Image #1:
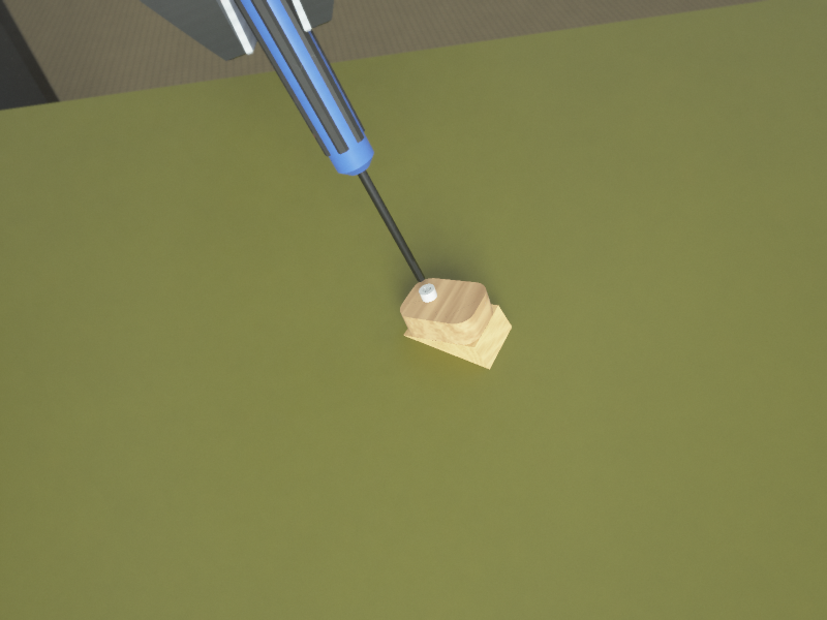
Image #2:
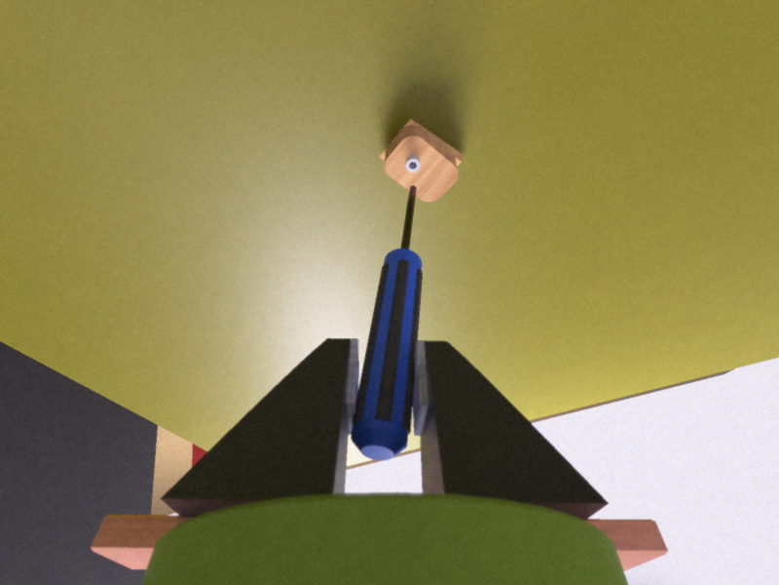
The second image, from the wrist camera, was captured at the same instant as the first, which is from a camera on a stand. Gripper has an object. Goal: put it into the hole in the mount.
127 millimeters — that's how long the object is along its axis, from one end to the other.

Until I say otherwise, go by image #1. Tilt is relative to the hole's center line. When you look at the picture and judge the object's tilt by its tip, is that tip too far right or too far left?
The tip is too far right.
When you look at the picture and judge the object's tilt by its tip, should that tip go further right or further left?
The tip should go further left.
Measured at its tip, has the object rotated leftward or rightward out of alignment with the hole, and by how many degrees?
Rightward, 6°
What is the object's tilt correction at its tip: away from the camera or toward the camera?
The tip needs 2° away from the camera.
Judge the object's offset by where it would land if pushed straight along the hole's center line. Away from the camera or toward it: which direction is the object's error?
Toward the camera.
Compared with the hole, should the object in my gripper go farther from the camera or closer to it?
It should go farther from the camera.
